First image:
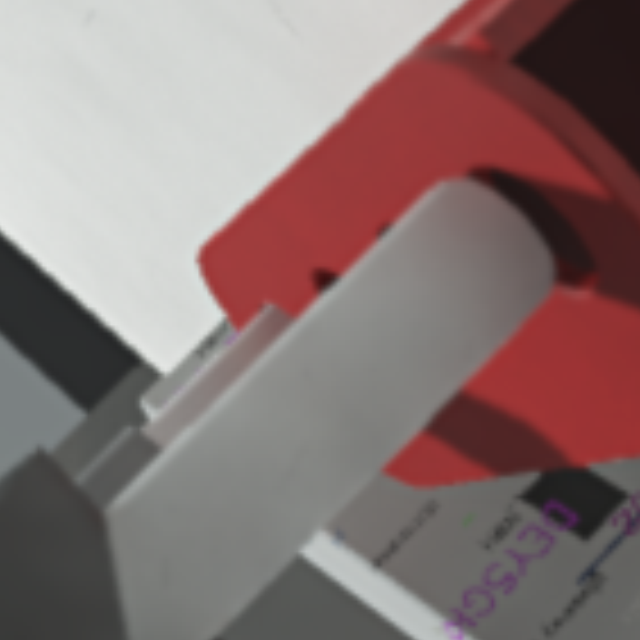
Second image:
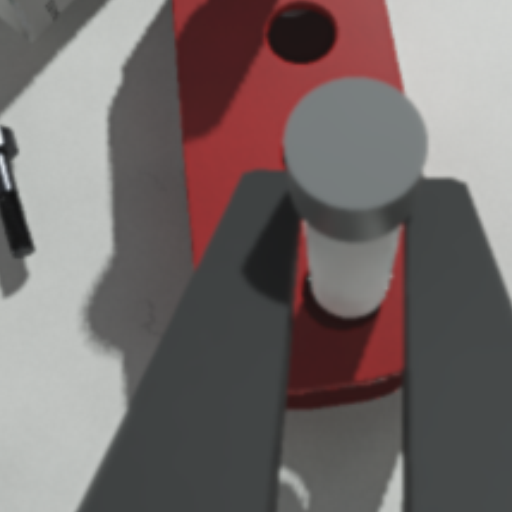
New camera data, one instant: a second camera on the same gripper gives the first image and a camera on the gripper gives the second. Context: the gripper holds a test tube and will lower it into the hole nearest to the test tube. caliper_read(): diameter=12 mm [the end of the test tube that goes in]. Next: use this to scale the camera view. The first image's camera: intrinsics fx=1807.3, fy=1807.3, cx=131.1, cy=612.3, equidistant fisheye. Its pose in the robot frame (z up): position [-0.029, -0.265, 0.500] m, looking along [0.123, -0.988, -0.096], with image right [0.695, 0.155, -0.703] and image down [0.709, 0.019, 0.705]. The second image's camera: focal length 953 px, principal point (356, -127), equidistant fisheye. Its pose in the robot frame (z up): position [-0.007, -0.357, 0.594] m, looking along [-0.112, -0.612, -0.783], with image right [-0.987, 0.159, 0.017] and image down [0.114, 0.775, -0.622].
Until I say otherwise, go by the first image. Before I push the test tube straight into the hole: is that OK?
No. Shift the test tube 2 mm right and 1 mm towards the camera. Then guide it straight in.
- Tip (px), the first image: (500, 232)
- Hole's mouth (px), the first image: (530, 231)
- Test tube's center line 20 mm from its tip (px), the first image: (322, 411)
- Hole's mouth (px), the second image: (341, 291)
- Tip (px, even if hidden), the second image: (349, 281)
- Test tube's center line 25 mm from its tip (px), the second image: (352, 236)
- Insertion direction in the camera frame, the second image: [-0.02, 0.62, 0.78]
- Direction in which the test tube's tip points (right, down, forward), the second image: [-0.02, 0.62, 0.78]
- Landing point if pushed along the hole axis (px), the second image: (349, 283)
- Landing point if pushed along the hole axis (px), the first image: (513, 220)
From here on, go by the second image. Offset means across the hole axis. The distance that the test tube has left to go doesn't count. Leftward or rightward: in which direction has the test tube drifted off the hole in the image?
Rightward
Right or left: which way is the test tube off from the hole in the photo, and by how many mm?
Right, 1 mm
